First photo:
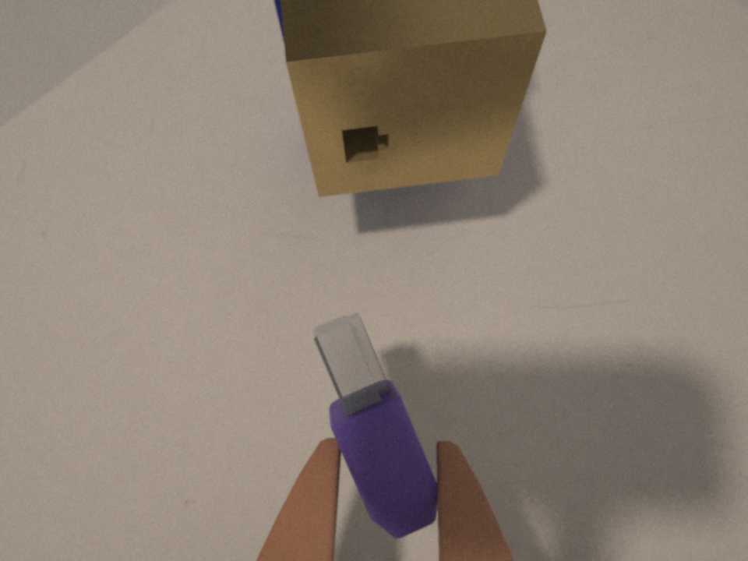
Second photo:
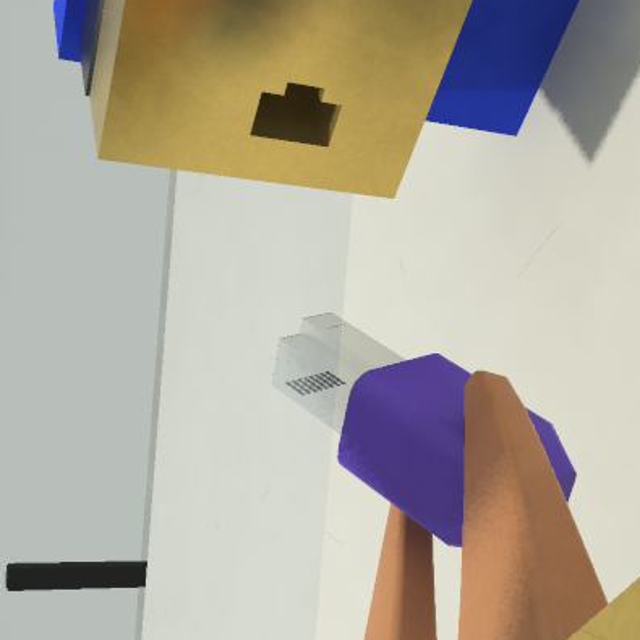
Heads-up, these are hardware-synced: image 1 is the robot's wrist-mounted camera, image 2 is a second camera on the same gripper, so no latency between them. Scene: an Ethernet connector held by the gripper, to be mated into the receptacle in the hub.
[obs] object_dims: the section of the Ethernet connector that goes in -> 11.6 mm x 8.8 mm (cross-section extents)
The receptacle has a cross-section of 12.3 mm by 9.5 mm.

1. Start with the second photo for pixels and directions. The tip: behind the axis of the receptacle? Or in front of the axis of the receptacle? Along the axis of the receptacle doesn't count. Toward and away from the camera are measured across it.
Behind

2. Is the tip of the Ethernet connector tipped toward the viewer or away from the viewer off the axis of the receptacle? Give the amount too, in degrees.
1.2 degrees away

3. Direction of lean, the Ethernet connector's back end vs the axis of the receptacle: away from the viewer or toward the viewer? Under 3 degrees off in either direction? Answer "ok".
ok

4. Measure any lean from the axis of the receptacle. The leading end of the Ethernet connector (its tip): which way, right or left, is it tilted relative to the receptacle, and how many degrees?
Left, 30.0°

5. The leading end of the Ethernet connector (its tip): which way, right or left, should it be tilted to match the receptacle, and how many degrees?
Right, 30.0°

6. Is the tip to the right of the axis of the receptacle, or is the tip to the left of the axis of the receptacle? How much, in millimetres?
8.0 mm left
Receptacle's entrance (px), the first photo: [361, 145]
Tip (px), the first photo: [330, 325]
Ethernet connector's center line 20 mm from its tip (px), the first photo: [372, 424]
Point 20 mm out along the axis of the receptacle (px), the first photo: [372, 231]
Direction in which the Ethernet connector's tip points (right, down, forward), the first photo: [-0.38, -0.92, -0.10]
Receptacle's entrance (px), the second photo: [296, 120]
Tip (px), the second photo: [308, 352]
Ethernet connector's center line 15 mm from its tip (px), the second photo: [388, 407]
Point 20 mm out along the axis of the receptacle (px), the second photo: [324, 203]
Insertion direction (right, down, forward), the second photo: [-0.26, -0.73, 0.63]
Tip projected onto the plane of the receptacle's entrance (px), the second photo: [256, 173]
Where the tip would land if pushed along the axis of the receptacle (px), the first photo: [311, 141]

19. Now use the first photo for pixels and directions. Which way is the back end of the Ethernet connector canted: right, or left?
It's canted right.

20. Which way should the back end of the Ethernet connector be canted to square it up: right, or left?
It should be canted left.

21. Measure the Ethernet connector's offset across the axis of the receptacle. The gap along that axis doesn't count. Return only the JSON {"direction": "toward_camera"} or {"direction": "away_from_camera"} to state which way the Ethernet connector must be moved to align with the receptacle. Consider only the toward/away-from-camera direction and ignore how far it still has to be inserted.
{"direction": "away_from_camera"}

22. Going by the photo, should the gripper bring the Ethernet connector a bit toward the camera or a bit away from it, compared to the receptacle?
A bit away from the camera, 3.3 mm.
